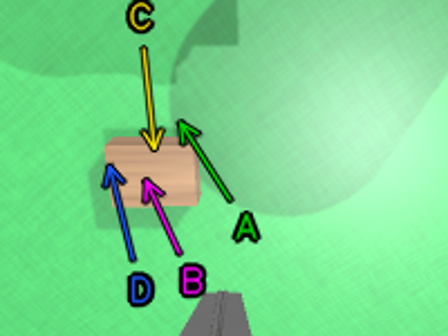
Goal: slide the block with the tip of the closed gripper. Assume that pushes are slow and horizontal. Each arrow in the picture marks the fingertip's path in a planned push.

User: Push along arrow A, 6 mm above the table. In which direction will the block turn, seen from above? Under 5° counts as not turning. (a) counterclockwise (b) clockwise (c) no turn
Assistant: a
